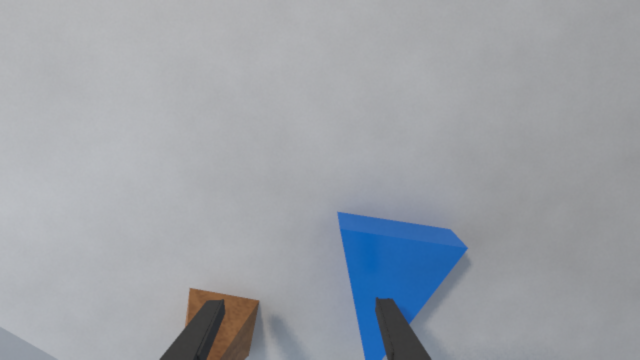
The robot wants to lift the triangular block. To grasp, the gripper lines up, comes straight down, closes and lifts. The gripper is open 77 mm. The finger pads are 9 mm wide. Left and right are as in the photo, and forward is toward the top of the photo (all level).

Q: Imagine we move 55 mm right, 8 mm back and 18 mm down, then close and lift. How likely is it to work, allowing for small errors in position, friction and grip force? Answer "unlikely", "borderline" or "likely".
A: borderline

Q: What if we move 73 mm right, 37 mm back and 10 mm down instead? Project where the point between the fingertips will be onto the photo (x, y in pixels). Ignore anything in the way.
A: (429, 348)

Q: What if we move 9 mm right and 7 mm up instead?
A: (316, 313)

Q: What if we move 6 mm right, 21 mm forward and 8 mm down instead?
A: (311, 259)

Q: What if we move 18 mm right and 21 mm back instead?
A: (334, 338)
